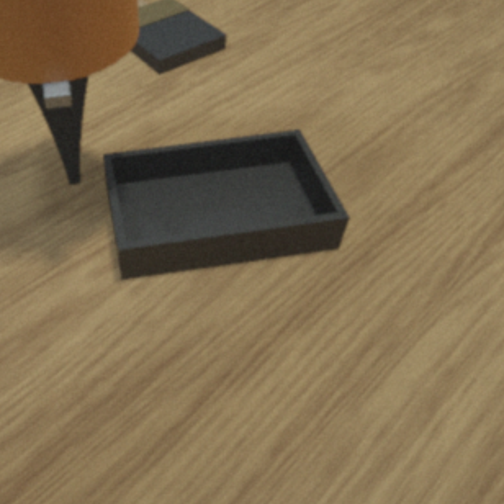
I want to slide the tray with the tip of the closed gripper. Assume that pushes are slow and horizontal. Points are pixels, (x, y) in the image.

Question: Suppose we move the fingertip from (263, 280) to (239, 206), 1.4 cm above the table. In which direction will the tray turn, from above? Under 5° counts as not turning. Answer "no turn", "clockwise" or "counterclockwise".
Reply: counterclockwise
